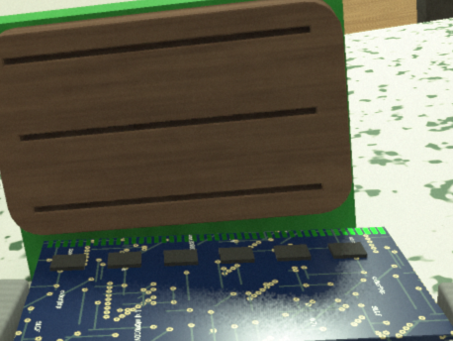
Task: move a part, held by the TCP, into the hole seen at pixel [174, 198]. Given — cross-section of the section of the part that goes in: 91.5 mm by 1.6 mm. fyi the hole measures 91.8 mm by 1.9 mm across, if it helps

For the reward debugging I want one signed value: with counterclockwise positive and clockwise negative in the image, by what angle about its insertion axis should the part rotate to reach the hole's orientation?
6°
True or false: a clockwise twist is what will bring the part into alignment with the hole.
False
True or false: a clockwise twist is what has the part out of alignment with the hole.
True
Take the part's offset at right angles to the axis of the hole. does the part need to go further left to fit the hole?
yes
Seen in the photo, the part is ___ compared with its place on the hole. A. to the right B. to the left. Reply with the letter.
A
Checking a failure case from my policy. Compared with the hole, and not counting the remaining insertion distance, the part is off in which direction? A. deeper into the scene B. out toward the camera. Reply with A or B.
B
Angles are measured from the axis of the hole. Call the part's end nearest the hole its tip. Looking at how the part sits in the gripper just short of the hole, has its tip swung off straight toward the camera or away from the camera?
Its tip has swung 2° away from the camera.
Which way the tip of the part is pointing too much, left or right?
It points too much to the left.
